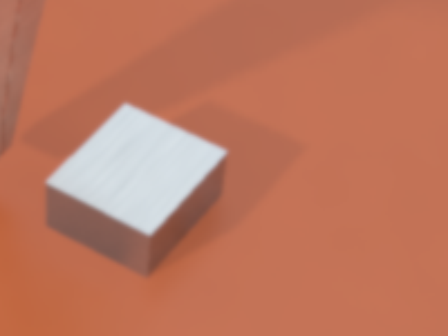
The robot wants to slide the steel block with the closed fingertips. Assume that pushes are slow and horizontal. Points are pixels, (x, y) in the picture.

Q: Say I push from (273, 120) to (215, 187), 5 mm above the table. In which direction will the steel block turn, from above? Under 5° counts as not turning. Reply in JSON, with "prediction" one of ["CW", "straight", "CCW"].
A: {"prediction": "CW"}
